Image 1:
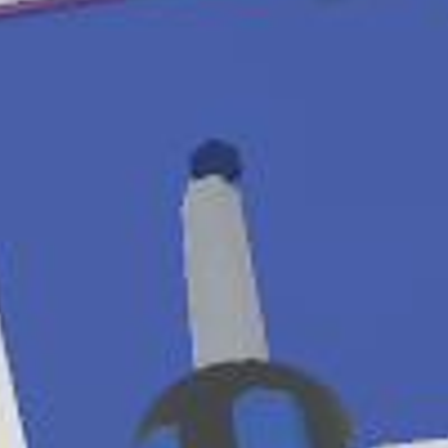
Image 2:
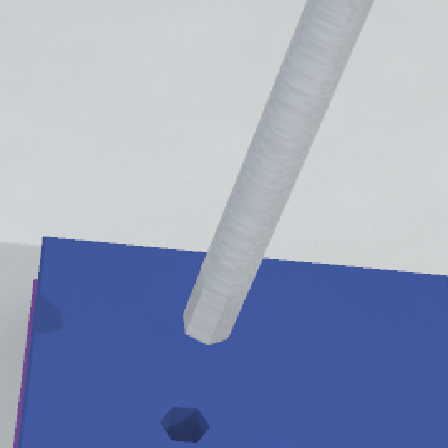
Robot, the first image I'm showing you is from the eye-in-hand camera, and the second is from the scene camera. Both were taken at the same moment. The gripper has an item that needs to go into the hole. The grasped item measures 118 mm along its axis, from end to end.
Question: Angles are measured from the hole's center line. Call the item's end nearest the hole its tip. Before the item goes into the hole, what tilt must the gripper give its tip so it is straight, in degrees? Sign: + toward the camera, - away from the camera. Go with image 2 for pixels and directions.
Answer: -4°
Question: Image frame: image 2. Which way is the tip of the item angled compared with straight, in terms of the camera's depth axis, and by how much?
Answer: Toward the camera, 4°
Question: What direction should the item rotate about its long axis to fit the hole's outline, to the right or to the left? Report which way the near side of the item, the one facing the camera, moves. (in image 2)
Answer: Right
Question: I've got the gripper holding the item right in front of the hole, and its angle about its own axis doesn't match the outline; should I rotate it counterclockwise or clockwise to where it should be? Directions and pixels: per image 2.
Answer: Rotate it 23° counterclockwise.
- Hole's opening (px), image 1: [215, 165]
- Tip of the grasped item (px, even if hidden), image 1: [210, 199]
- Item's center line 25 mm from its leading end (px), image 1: [221, 282]
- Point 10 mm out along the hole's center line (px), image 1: [213, 180]
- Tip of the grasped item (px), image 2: [204, 329]
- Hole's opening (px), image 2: [184, 424]
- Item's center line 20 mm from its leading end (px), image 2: [248, 222]
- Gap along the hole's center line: 21.2 mm
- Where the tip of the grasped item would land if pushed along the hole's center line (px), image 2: [185, 425]
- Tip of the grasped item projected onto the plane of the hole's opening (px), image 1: [214, 166]
